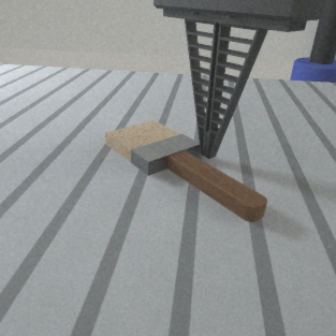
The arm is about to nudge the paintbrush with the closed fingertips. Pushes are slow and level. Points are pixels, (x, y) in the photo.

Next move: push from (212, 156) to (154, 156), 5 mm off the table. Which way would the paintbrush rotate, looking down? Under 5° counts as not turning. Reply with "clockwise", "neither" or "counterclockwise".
neither
